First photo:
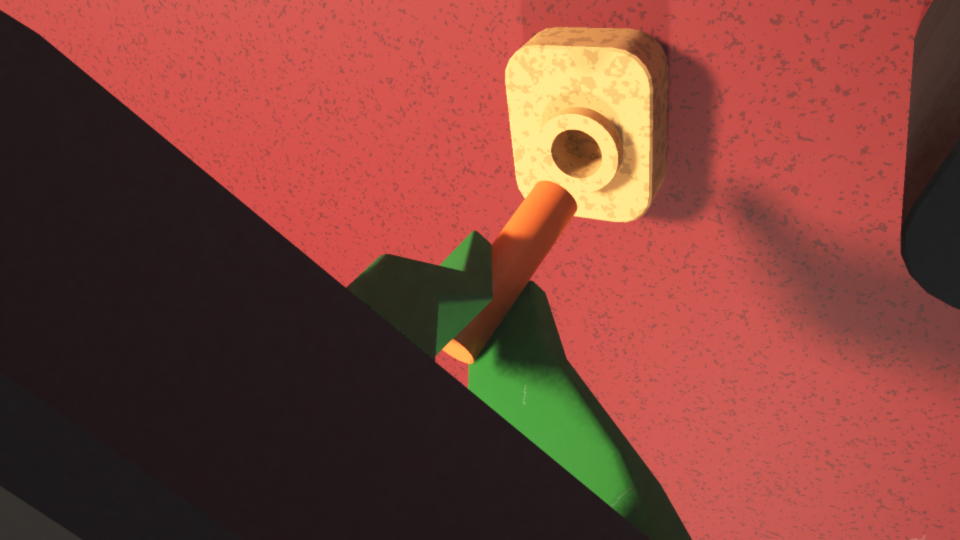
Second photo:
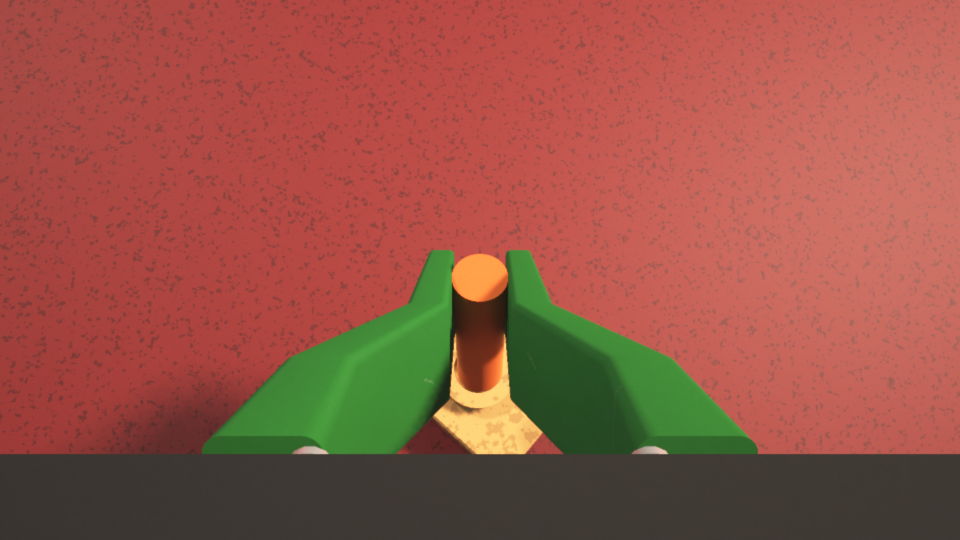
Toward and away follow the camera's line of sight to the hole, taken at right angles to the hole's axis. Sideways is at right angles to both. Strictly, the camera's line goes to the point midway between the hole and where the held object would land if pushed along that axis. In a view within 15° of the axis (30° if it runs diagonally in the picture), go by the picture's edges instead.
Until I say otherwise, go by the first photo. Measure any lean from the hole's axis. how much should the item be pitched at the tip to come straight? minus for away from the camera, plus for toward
-22°
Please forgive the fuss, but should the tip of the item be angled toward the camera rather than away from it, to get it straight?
No
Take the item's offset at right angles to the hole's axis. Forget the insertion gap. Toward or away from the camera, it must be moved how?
Away from the camera
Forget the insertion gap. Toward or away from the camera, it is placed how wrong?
Too much toward the camera
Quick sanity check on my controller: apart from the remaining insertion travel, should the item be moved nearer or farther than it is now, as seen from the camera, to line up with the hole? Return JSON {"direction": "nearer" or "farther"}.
{"direction": "farther"}
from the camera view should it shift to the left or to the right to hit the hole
to the left
